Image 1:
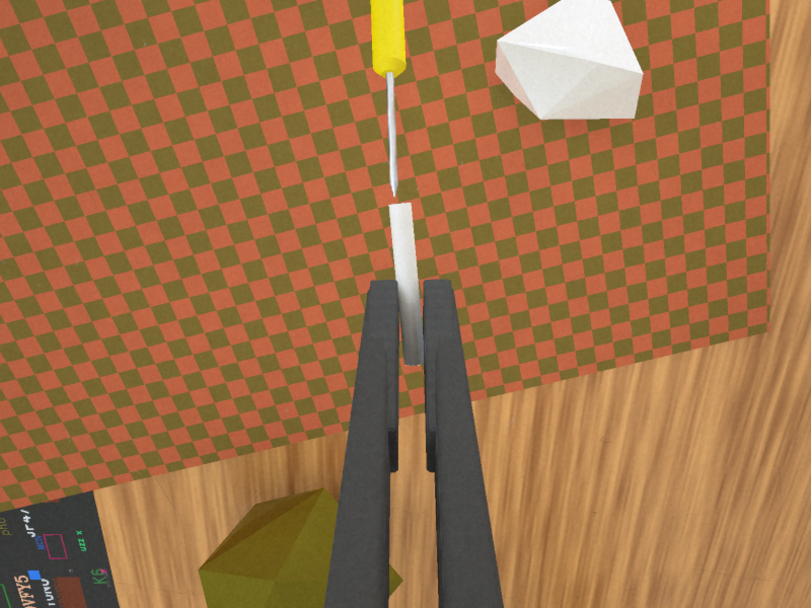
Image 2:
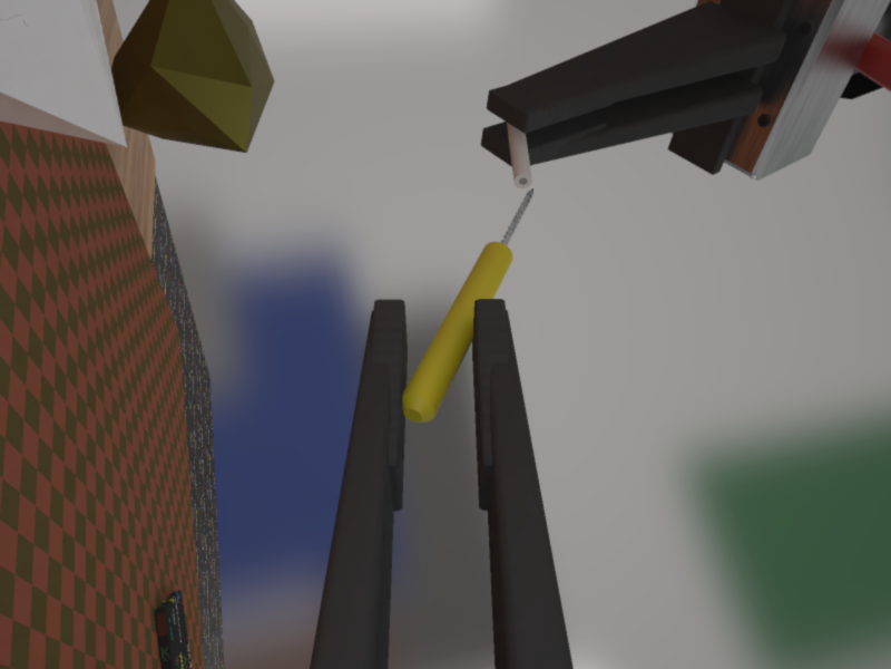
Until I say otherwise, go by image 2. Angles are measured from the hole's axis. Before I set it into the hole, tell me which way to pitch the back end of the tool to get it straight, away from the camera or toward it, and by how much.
Away from the camera by 9.3°

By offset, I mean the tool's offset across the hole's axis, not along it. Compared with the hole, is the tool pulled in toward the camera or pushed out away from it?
Pushed out

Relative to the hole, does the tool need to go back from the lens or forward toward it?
Forward toward the lens, 1.7 mm.

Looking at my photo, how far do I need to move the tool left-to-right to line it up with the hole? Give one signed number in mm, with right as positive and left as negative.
-2.2 mm

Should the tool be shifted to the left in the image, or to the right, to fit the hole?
It should be shifted to the left.

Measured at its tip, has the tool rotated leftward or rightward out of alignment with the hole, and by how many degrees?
Rightward, 19.7°
